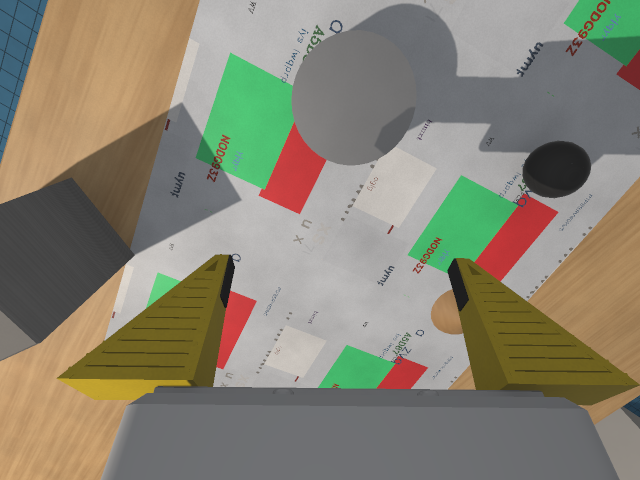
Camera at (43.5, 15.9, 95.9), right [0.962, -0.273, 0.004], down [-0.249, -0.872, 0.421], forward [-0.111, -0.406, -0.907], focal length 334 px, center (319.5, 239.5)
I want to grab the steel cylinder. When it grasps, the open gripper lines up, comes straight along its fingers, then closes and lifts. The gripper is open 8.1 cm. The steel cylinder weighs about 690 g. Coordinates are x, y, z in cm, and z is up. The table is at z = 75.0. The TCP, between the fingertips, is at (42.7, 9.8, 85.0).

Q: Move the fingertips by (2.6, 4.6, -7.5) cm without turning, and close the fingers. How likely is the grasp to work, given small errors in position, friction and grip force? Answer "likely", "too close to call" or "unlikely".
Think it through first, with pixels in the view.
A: Open fingertips: (280, 101) and (438, 105)
Their height above the table: 2.4 cm
Way in: clear.
The fingers overlap it by 0.7 cm from their tips.
Width at the pads: 6.1 cm
Once gripped, the pads press on it head-on.
Weight: about 690 g
Center of mass: (351, 101)
The pads can hold that.
Answer: likely
